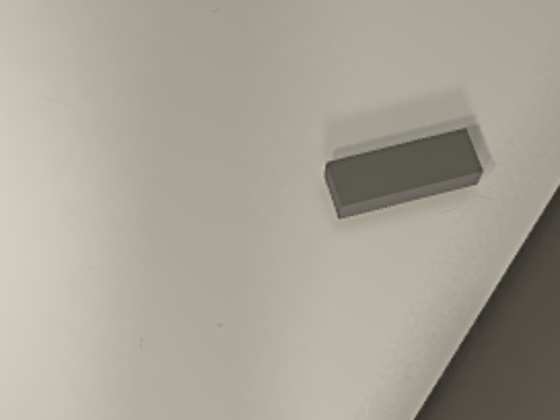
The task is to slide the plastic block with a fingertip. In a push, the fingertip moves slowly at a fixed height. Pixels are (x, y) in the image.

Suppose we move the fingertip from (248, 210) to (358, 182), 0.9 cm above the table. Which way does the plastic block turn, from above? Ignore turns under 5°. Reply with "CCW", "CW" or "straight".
straight

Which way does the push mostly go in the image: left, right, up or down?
right
